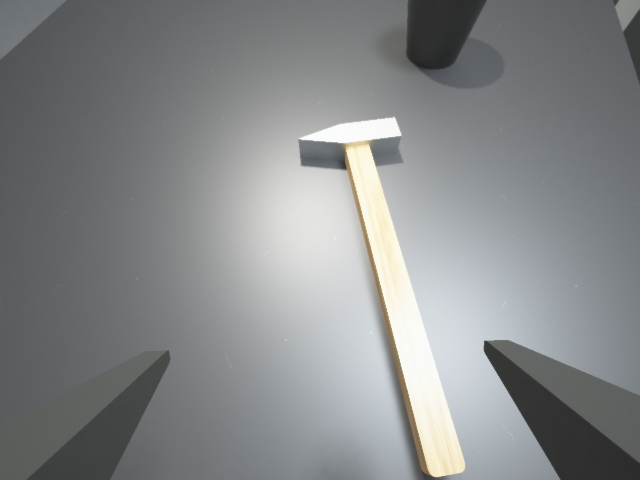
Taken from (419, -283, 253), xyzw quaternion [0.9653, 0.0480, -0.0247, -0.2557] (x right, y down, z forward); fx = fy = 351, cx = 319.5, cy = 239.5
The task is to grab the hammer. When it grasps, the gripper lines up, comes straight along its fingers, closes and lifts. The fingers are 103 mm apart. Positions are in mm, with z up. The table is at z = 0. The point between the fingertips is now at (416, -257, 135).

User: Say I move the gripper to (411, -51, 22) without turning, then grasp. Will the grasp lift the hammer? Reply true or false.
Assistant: false

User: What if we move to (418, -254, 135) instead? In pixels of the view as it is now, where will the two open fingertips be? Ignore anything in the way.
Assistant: (178, 344) and (488, 334)

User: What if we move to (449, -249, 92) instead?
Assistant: (287, 364) and (523, 357)

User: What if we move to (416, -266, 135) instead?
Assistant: (161, 381) and (487, 371)

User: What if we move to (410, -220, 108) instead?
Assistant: (206, 281) and (436, 274)

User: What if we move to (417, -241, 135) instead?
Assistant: (187, 306) and (481, 296)

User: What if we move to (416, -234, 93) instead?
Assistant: (220, 322) and (443, 315)

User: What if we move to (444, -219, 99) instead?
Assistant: (284, 292) and (507, 285)

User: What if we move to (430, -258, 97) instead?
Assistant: (236, 378) and (483, 370)
